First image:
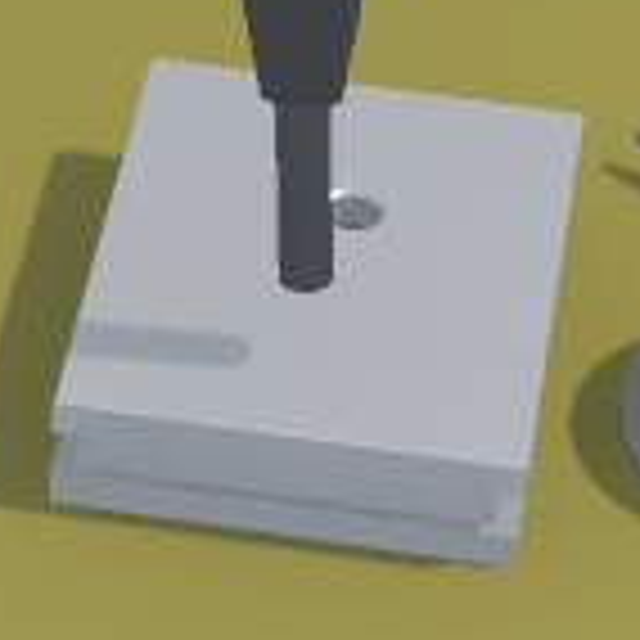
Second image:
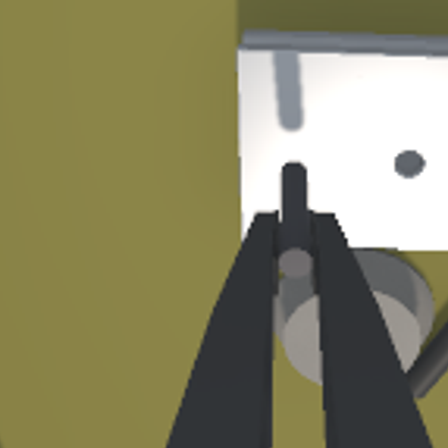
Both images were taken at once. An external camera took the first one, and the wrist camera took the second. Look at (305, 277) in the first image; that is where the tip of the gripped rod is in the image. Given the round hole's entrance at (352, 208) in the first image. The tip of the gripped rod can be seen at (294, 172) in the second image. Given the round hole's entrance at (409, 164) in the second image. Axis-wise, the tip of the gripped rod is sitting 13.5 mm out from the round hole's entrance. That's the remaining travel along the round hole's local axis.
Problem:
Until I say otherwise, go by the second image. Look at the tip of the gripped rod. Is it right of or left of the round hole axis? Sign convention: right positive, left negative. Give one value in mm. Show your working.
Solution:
Tip at (294, 172), round hole at (409, 164)
Gap along the axis ≈ 13.5 mm
Pushed straight in, it lands at (297, 151)
Its miss has a component of 112.3 px left
Scale that way ≈ 3.3 px/mm
Offset = 112.3 / 3.3 = 34.0 mm
Answer: -34.0

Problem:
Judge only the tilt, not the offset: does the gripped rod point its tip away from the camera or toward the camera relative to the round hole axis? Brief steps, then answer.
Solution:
Tip at (294, 172)
50 mm back along its center line: (295, 259)
If it were straight, that would be at (279, 275)
The difference has a component of 16.2 px toward the camera
At about 3.54 px/mm, that's 16.2 / 3.54 = 4.6 mm
Its back end leans asin(4.6 / 50) = 5° that way, so its tip points away from the camera
Answer: Away

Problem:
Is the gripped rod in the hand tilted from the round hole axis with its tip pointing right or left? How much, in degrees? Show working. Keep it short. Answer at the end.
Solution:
Tip at (294, 172)
50 mm back along its center line: (295, 259)
If it were straight, that would be at (279, 275)
The difference has a component of 17.1 px right
At about 4.36 px/mm, that's 17.1 / 4.36 = 3.9 mm
Its back end leans asin(3.9 / 50) = 4° that way, so its tip points left
Answer: 4 degrees left

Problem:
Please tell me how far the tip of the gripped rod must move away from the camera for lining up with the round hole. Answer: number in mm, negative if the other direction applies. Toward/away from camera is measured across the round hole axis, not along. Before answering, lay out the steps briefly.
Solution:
The second image: tip at (294, 172), round hole at (409, 164)
The first image: tip at (305, 277), round hole at (352, 208)
Let g be the gap along the axis, d the offset away from the second image's camera, and s the offset to the right in the second image
s ≈ -34.1 mm
In the second image it looks -2.2 mm out along the axis: 0.47 g + 0.87 d + 0.14 s = -2.2
In the first image it looks -10.1 mm out along the axis: 0.79 g - 0.02 d + 0.61 s = -10.1
Solving: g = 13.4 mm, d = -4.3 mm
Answer: 4.3
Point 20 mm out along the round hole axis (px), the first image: (363, 98)
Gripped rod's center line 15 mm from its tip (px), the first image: (304, 186)
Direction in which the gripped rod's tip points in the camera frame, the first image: [0.05, 0.78, 0.62]
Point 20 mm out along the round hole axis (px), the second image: (413, 197)
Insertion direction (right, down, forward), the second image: [0.05, -0.39, 0.92]
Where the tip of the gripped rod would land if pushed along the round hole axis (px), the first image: (299, 352)

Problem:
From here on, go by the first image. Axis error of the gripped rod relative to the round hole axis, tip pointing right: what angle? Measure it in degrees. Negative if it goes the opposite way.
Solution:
5

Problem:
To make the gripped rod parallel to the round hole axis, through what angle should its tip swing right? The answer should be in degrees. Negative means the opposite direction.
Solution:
-5
